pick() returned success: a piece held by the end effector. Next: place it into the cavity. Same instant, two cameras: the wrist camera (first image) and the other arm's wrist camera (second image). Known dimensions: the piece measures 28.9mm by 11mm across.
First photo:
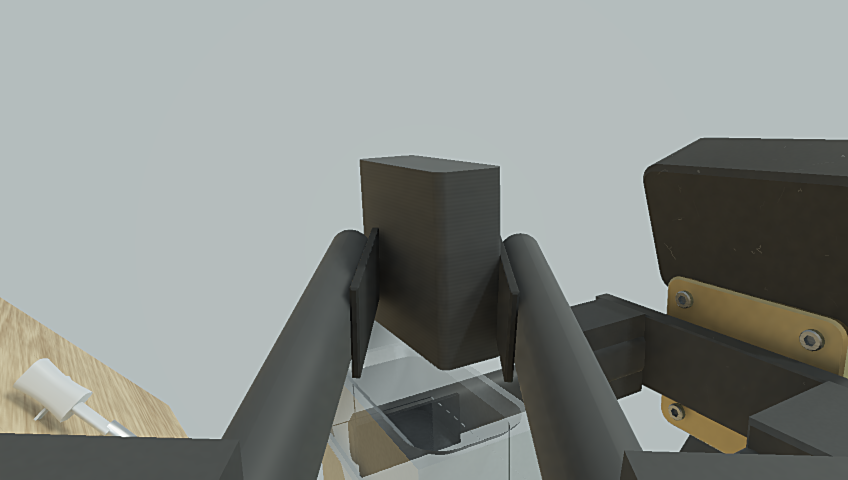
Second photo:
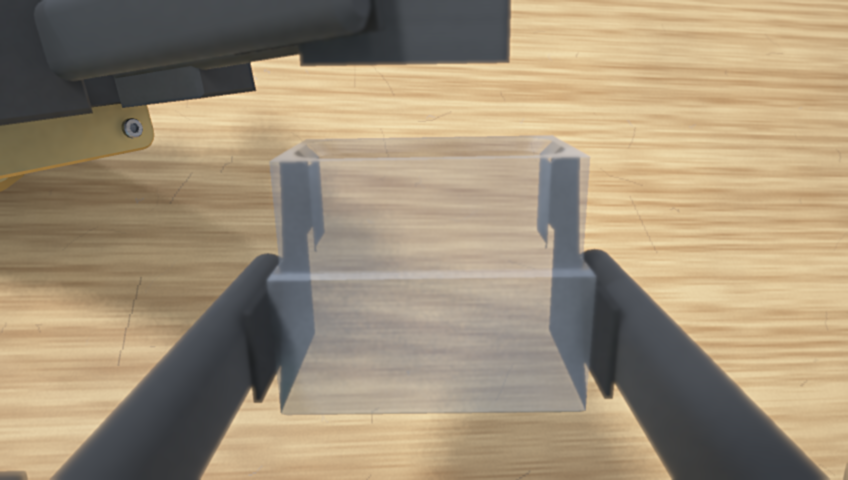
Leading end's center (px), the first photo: (428, 332)
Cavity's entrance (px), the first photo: (423, 387)
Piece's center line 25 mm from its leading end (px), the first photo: (423, 186)
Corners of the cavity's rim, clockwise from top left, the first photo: (344, 363), (420, 344), (521, 418), (428, 450)
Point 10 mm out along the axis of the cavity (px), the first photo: (421, 335)
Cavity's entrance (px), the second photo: (429, 146)
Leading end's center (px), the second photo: (405, 64)
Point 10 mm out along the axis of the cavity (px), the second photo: (428, 77)
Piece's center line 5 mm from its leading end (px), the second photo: (404, 27)
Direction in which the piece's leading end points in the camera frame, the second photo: [0.02, 0.95, 0.30]
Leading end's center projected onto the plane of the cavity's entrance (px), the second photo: (407, 146)
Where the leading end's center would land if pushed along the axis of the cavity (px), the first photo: (430, 395)
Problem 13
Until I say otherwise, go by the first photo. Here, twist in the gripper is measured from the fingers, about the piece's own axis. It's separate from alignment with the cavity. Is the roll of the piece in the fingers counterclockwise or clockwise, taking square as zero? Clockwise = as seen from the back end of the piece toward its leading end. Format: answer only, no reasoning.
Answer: Counterclockwise
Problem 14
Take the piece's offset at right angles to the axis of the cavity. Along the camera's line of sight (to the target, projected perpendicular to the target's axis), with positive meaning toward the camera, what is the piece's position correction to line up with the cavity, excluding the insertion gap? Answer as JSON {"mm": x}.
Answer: {"mm": -3}
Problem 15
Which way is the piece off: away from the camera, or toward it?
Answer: toward
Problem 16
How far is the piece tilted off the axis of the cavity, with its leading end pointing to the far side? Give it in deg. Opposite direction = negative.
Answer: 0.0
